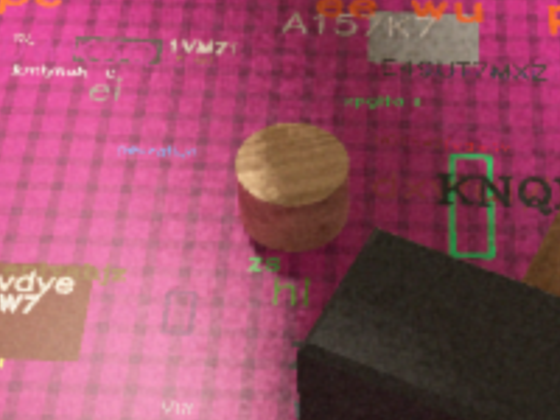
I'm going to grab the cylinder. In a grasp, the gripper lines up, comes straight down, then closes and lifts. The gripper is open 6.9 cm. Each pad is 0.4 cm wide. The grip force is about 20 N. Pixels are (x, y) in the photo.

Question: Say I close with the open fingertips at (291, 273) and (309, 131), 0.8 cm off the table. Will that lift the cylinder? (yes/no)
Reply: yes
